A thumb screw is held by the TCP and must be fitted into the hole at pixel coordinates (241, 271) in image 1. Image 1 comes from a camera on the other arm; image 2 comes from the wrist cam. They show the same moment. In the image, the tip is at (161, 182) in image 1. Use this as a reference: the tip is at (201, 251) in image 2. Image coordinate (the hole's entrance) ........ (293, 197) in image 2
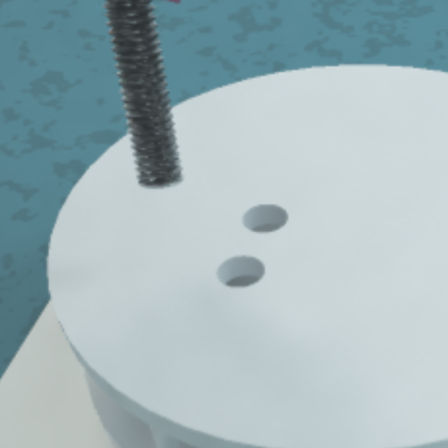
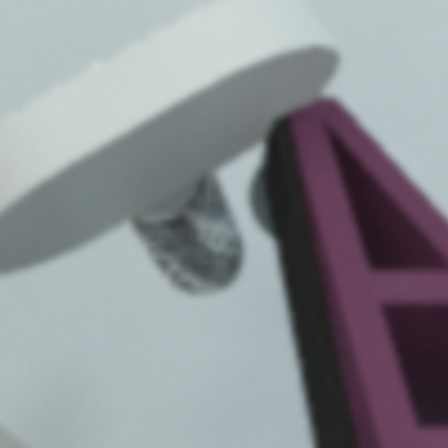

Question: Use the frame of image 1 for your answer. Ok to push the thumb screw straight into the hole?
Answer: No. Tilt the thumb screw's back end 3 degrees left and 18 degrees toward the camera, pivoting on its tip. Shift the thumb screw 10.1 mm right and 6.9 mm toward the camera. Then push it straight in.
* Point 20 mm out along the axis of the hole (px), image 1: (222, 179)
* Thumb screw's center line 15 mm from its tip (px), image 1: (144, 92)
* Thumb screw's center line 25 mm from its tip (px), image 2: (168, 190)
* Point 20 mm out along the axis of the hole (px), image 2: (333, 202)
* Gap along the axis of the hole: 16.7 mm
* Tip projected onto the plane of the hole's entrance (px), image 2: (179, 242)
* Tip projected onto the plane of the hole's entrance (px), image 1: (181, 257)
